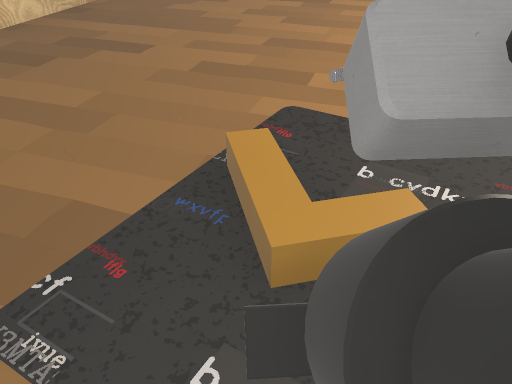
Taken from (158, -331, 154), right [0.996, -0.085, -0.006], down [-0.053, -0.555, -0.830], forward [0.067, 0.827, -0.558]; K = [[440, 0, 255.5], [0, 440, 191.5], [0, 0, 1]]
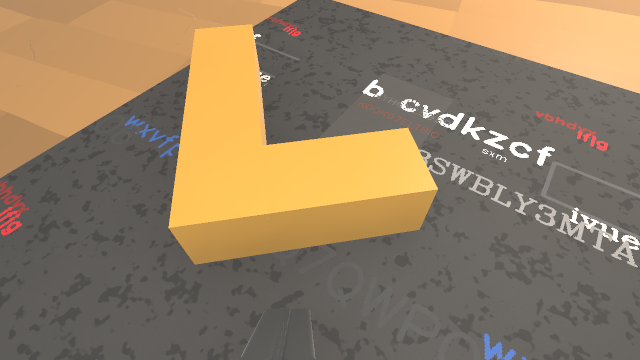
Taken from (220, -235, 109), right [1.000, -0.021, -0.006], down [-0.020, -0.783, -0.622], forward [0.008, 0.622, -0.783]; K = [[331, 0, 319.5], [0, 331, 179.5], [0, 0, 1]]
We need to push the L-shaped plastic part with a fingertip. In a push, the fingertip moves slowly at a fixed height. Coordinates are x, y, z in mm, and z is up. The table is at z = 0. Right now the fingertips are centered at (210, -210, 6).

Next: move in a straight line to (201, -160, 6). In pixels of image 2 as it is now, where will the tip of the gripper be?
(269, 193)

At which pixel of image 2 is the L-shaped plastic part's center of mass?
(260, 140)

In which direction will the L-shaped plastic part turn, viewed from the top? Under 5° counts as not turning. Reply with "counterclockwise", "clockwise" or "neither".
neither

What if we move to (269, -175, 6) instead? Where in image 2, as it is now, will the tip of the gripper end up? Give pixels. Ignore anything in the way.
(457, 223)
